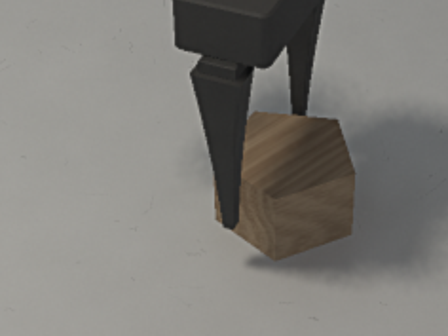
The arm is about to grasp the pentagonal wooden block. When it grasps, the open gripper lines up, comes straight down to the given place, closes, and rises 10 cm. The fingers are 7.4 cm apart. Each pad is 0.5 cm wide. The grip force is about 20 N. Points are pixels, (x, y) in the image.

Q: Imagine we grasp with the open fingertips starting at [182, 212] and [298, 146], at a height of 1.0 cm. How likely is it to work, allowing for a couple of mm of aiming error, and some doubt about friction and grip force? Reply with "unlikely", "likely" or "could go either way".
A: unlikely
